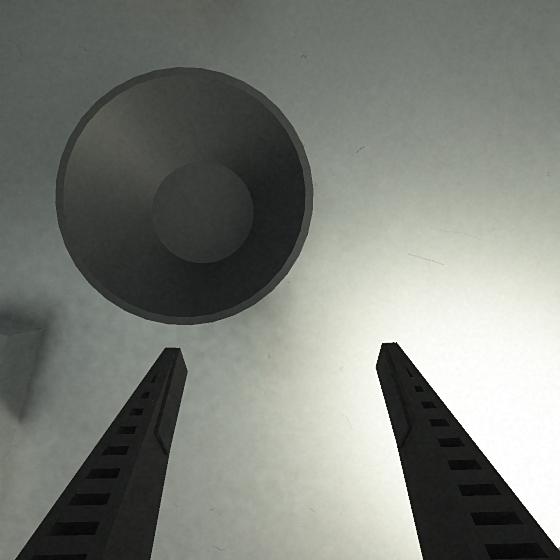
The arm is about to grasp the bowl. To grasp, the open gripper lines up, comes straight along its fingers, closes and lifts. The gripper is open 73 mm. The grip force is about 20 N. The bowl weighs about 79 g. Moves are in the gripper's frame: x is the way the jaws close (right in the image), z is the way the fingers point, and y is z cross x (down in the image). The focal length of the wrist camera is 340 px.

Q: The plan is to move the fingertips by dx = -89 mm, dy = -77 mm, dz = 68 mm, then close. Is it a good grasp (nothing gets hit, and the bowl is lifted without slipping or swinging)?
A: No
